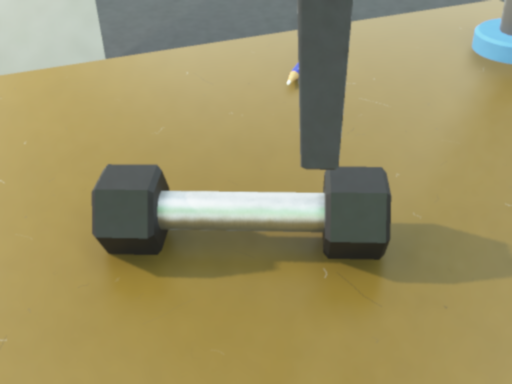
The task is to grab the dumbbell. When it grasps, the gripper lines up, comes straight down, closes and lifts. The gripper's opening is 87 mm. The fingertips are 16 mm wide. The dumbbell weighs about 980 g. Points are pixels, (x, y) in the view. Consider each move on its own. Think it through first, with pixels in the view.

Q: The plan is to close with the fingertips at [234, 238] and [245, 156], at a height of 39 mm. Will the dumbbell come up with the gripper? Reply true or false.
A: Way in: clear.
Between the pads: nothing. They close 2 mm short of it.
Answer: false

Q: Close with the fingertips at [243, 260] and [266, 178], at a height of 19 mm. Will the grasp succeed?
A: Way in: clear.
The fingers overlap it by 18 mm from their tips.
Width at the pads: 25 mm
Once gripped, the pads press on it about 5° from head-on.
Weight: about 980 g
Center of mass: [242, 211], 8 mm horizontally from the middle of where it's gripped
The pads can hold that.
Answer: Yes

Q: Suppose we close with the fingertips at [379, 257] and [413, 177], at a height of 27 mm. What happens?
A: Way in: clear.
The fingers overlap it by 22 mm from their tips.
They meet a corner or a slope.
That's too steep for friction to hold.
Answer: It slips out as the fingers close.

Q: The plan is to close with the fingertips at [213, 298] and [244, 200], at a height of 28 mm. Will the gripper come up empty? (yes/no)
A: Way in: a finger hits the dumbbell at [256, 193].
Answer: yes

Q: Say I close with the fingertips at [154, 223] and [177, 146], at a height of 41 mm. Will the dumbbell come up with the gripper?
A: Way in: clear.
The fingers overlap it by 8 mm from their tips.
They meet a corner or a slope.
That's too steep for friction to hold.
Answer: No

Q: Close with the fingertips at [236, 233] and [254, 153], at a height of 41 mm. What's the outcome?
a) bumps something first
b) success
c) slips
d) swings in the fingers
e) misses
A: Way in: clear.
Between the pads: nothing. They close 4 mm short of it.
Answer: e
